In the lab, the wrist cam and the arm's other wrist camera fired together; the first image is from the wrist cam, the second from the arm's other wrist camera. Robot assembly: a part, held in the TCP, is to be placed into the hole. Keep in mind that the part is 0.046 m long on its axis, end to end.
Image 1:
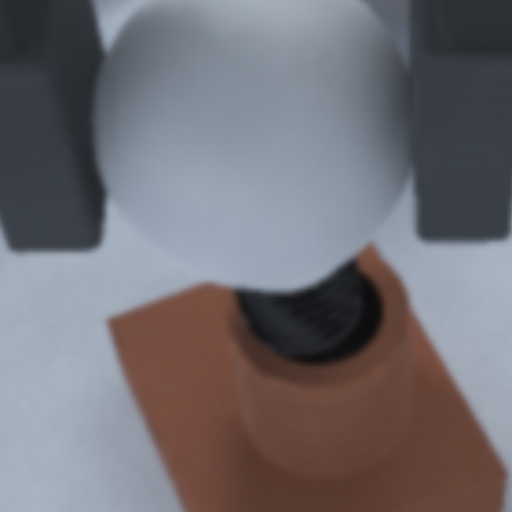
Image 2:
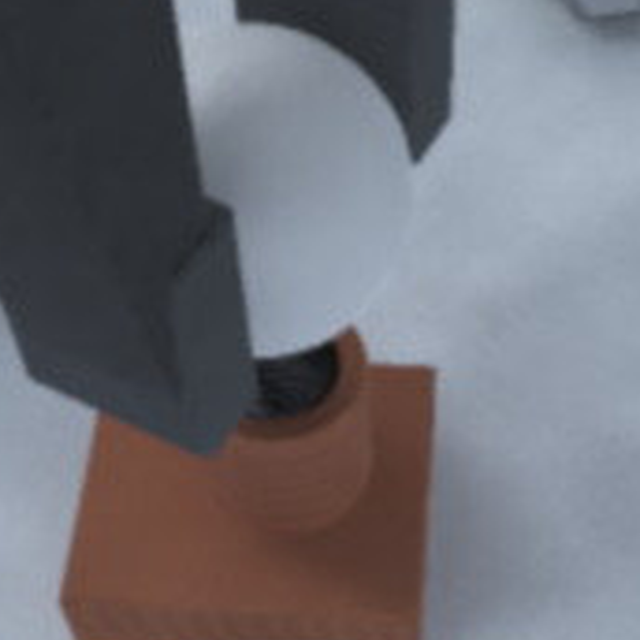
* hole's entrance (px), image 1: [319, 311]
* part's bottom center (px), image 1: [302, 304]
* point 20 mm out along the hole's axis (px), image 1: [309, 197]
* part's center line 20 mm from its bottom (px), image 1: [275, 199]
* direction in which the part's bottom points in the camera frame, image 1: [0.09, 0.48, 0.87]
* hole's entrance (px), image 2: [275, 365]
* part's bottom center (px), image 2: [269, 367]
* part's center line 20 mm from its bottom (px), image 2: [258, 265]
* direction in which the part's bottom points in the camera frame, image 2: [-0.01, 0.45, 0.89]
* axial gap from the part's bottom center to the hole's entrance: 2.0 mm
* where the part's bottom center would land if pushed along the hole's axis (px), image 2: [271, 377]
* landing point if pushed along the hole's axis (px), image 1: [304, 314]
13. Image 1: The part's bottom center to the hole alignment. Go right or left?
right
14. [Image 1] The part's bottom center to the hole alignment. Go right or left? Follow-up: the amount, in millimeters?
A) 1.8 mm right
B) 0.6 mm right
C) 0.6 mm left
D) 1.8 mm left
A
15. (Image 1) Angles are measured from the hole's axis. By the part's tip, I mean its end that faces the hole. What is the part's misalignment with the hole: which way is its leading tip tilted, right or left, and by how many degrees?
Right, 5 degrees
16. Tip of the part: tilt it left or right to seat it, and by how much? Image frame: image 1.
Left by 5°
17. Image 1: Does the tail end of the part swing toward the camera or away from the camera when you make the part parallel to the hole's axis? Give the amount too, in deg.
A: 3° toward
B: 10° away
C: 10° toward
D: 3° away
D
